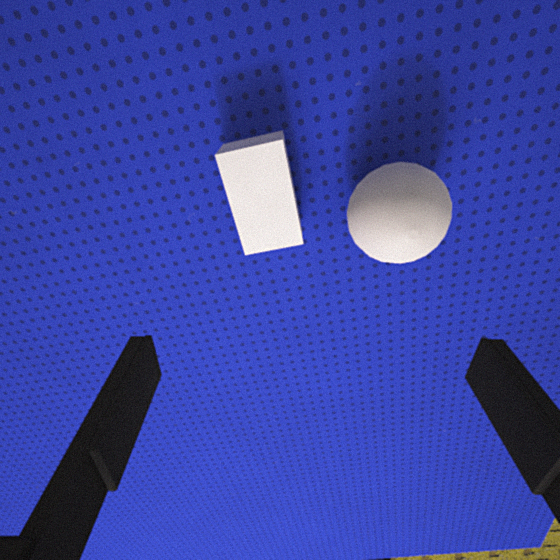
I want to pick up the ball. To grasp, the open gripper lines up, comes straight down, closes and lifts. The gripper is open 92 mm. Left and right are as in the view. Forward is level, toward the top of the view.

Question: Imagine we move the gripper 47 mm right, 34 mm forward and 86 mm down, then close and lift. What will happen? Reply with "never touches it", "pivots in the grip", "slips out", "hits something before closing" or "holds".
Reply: slips out

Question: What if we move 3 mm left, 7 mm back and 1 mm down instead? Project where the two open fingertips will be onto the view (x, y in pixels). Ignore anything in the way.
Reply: [154, 368] and [453, 371]

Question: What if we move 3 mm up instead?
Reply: [154, 363] and [476, 365]
